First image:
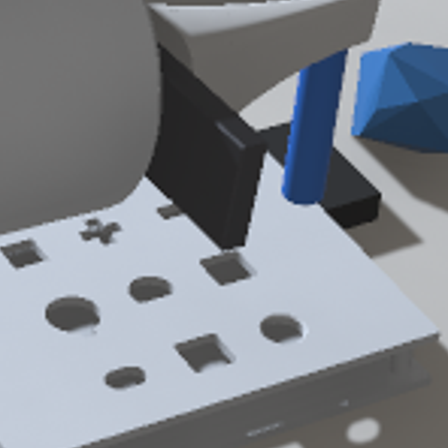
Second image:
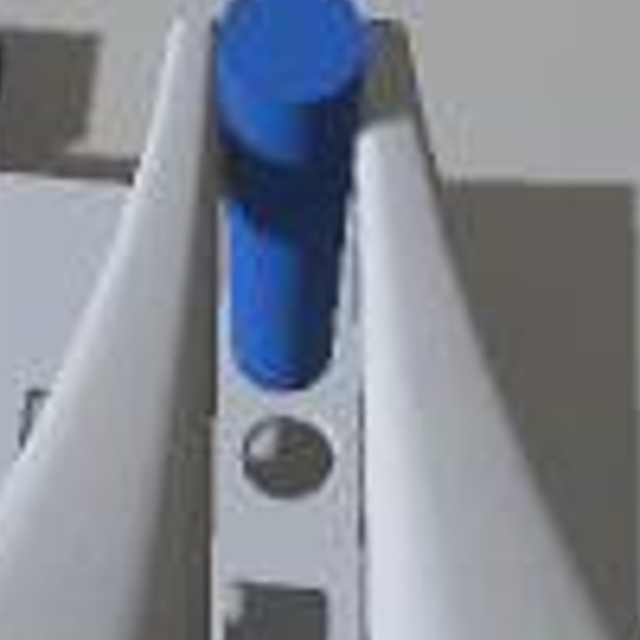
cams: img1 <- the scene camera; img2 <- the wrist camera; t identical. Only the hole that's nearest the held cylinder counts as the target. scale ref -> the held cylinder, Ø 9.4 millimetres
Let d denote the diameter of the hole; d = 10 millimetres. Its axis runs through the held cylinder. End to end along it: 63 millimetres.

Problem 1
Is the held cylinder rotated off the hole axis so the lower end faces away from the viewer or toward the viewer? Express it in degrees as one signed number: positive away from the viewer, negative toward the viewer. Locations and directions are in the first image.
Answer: 0.8
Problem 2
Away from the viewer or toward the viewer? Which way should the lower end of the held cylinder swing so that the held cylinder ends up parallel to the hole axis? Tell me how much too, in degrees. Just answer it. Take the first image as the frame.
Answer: 0.8° toward
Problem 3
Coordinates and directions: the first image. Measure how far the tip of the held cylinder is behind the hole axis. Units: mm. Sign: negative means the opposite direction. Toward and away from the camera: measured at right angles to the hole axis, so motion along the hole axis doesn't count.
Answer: 1
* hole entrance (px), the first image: (283, 328)
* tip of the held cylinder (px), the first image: (302, 192)
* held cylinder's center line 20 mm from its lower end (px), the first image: (314, 117)
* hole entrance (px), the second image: (290, 455)
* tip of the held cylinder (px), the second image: (282, 348)
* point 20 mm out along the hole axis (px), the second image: (289, 406)
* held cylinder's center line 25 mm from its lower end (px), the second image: (285, 253)
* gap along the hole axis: 38 mm
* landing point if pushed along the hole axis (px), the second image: (285, 451)
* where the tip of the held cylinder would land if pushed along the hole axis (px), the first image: (283, 326)
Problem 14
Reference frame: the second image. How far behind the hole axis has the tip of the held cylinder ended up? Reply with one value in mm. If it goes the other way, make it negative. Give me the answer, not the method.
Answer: 0
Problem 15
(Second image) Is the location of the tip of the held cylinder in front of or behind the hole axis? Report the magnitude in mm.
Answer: 0 mm
